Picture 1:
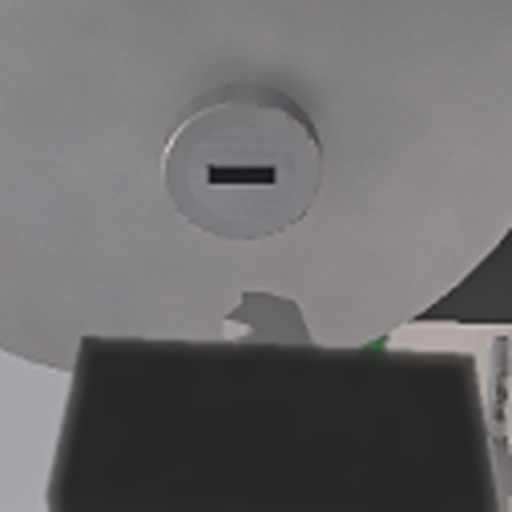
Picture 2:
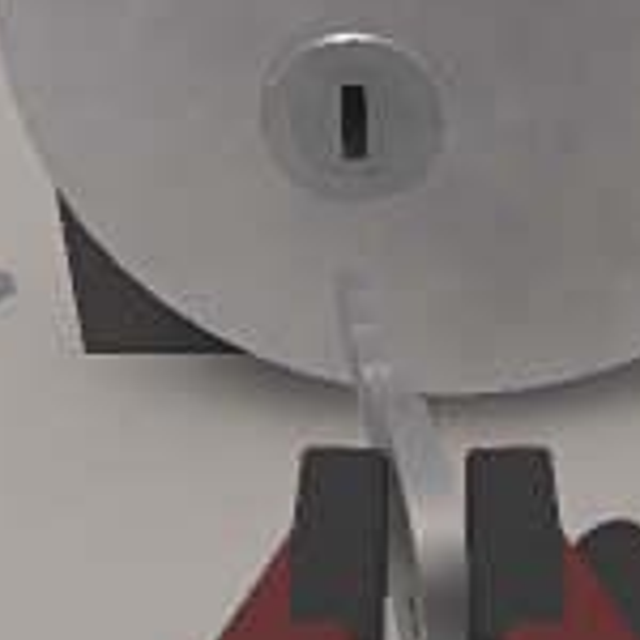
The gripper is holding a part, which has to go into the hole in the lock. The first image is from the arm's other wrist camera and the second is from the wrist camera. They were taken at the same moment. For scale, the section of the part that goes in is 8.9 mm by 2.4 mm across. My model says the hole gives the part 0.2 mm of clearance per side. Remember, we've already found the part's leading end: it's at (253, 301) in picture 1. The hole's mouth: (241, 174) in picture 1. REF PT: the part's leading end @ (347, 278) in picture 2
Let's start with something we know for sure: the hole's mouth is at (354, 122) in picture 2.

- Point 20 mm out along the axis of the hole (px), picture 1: (240, 254)
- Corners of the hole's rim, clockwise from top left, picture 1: (207, 164), (276, 166), (276, 184), (206, 182)
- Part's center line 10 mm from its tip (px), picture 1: (266, 341)
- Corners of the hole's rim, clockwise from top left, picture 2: (340, 86), (365, 85), (367, 158), (342, 159)
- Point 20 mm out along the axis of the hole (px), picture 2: (352, 214)
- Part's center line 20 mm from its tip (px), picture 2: (388, 437)
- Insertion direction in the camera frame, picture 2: [-0.05, -0.43, 0.90]
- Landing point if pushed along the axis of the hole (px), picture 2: (350, 134)
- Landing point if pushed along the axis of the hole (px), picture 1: (252, 177)
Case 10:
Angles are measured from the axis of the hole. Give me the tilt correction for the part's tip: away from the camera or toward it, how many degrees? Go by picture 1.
Toward the camera, 10°
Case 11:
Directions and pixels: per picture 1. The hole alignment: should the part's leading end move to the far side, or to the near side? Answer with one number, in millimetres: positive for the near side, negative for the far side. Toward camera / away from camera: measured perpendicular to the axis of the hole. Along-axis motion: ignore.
0
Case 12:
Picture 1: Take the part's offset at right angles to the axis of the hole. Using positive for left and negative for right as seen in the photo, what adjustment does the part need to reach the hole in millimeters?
+2 mm
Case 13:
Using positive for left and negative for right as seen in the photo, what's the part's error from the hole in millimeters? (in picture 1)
-2 mm
